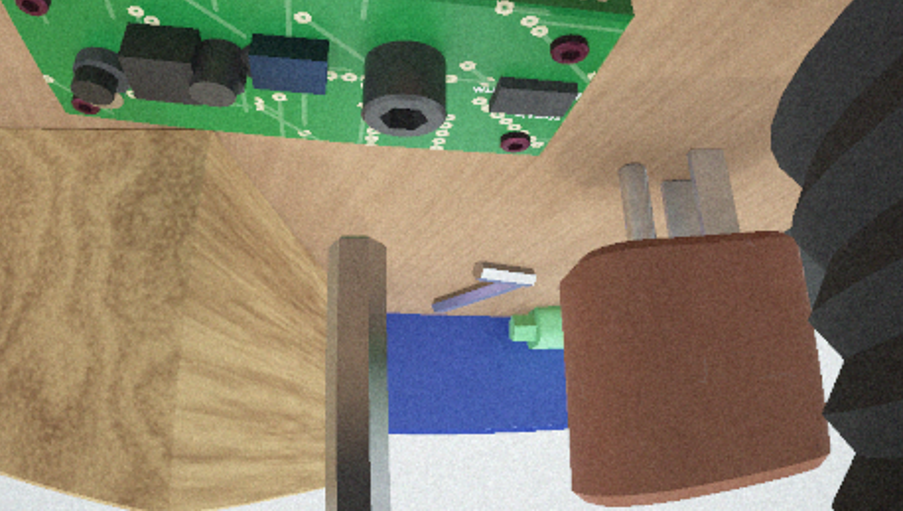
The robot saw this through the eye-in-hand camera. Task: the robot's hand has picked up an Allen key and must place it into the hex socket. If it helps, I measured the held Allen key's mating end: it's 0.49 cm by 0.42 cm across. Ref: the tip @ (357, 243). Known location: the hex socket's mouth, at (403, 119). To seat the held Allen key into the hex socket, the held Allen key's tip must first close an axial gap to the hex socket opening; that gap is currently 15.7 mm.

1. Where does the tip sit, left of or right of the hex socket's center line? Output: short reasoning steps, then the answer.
Tip at (357, 243), hex socket at (403, 119)
Gap along the axis ≈ 15.7 mm
Pushed straight in, it lands at (365, 85)
Its miss has a component of 39.7 px left
Scale that way ≈ 10.02 px/mm
Offset = 39.7 / 10.02 = 4.0 mm
=> Left
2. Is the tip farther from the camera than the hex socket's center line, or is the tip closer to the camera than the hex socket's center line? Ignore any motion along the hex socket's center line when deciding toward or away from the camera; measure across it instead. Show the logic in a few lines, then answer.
Tip at (357, 243), hex socket at (403, 119)
Gap along the axis ≈ 15.7 mm
Pushed straight in, it lands at (365, 85)
Its miss has a component of 31.9 px closer to the camera
Scale that way ≈ 4.96 px/mm
Offset = 31.9 / 4.96 = 6.4 mm
=> Closer
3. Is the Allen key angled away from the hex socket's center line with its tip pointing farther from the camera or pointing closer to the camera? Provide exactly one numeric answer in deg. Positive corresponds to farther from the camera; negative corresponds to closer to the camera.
+4
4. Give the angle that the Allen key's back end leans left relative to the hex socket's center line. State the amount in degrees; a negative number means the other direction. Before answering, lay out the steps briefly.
Tip at (357, 243)
20 mm back along its center line: (357, 482)
If it were straight, that would be at (350, 482)
The difference has a component of 7.2 px right
At about 13.28 px/mm, that's 7.2 / 13.28 = 0.5 mm
Its back end leans asin(0.5 / 20) = 1° that way, so its tip points left
=> -1
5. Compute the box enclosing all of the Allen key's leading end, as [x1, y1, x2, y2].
[330, 234, 384, 252]
